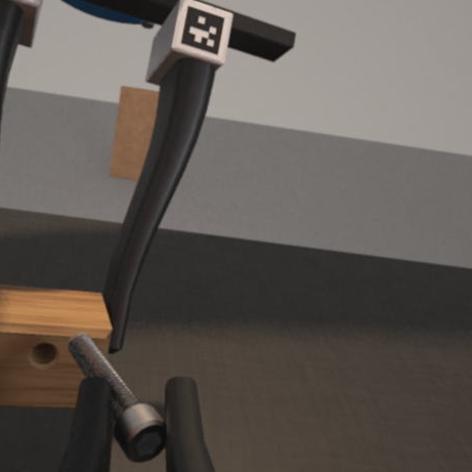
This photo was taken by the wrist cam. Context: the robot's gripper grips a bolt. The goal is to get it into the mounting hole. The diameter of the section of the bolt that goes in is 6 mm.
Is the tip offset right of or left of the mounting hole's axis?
right
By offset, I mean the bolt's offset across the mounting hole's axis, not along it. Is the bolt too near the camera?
Yes
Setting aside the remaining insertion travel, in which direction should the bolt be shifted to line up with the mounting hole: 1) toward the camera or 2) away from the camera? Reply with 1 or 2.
2
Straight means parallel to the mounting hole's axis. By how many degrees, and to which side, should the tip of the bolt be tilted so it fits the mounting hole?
14° to the right
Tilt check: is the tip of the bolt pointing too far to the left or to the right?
left
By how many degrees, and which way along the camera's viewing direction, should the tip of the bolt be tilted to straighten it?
2° away from the camera
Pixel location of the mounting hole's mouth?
(43, 355)
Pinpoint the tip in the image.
(79, 343)
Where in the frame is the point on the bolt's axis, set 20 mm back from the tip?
(111, 390)
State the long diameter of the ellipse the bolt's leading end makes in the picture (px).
25
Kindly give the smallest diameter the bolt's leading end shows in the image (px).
19
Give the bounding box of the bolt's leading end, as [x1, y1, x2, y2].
[67, 332, 90, 354]
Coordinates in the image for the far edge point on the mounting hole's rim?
(45, 366)
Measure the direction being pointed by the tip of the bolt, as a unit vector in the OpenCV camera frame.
[-0.45, -0.33, 0.83]
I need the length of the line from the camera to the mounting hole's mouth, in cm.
15.1 cm
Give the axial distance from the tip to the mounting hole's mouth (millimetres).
11.2
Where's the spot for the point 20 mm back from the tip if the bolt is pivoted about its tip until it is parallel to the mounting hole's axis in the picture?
(88, 393)
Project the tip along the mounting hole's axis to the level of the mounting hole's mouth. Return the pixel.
(75, 321)
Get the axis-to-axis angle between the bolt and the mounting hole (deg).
14
